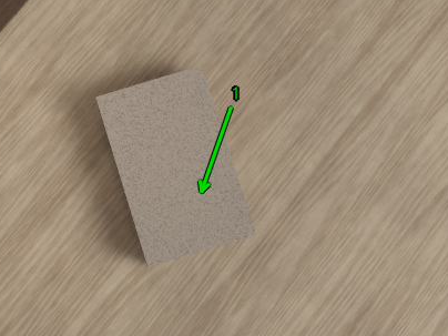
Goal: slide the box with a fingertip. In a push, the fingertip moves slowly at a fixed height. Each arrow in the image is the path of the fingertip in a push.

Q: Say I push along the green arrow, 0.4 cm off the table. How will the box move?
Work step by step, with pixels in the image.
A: The push goes from (230, 108) to (201, 191).
In the image, it goes mostly down.
The center of mass is at (173, 166).
The push's line passes right of the center of mass.
Pushing down, right of the center of mass, turns it clockwise.
Answer: It slides, and turns clockwise by about 15° (seen from above).
